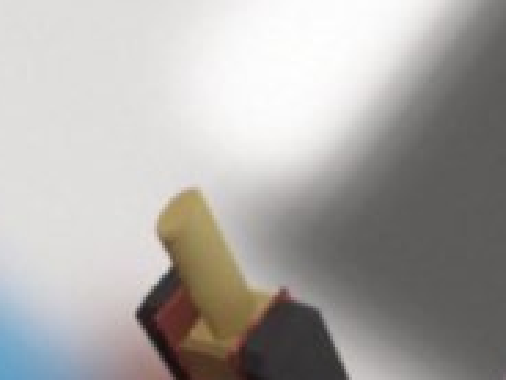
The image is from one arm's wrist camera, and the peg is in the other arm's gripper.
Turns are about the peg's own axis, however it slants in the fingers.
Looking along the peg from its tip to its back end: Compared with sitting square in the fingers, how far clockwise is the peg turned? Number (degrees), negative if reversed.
-9
